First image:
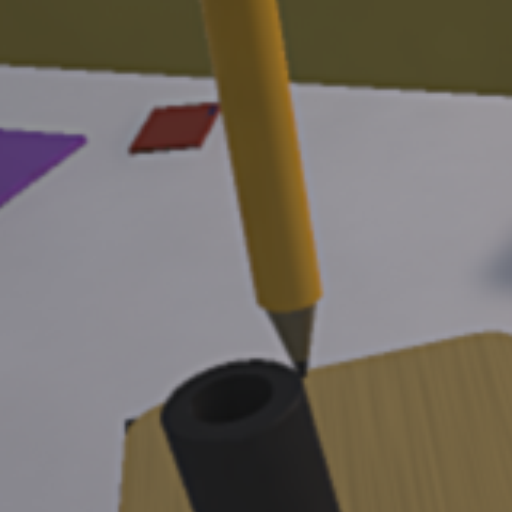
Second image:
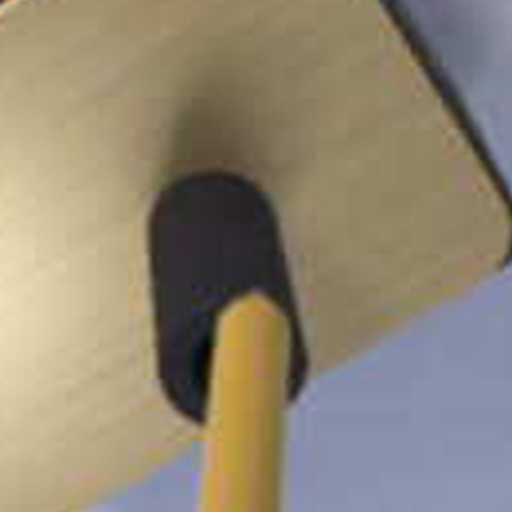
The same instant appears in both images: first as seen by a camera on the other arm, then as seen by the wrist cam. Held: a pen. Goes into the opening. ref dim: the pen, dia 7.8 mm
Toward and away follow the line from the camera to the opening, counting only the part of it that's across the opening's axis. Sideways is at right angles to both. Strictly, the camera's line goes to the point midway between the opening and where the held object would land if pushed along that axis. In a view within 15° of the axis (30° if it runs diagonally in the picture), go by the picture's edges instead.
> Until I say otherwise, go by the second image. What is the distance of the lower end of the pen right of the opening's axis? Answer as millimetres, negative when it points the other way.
4
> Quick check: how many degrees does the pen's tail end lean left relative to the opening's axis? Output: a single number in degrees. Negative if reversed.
6
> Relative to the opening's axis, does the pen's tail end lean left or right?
left
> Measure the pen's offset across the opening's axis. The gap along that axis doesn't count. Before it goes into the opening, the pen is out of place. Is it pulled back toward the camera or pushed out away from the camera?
Pulled back
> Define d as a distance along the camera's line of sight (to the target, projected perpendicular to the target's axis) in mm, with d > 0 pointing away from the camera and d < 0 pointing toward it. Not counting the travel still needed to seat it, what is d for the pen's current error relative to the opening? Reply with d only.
-13
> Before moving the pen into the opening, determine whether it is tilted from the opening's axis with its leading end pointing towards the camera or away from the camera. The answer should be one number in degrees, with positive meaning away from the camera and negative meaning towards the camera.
3
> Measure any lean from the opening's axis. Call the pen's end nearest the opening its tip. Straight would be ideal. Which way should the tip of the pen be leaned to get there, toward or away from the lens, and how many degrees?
Toward the lens, 3°
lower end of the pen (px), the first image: (303, 377)
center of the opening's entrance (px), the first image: (231, 398)
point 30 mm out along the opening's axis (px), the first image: (164, 191)
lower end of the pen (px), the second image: (256, 289)
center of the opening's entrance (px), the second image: (233, 367)
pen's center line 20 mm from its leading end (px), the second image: (250, 367)
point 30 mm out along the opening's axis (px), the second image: (252, 499)
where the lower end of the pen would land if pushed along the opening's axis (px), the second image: (252, 265)
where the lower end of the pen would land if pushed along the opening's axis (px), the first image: (315, 420)
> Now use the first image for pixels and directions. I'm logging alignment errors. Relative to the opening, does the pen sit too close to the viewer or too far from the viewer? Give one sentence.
It sits too close to the viewer.
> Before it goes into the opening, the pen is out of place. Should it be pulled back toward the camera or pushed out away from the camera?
Pushed out
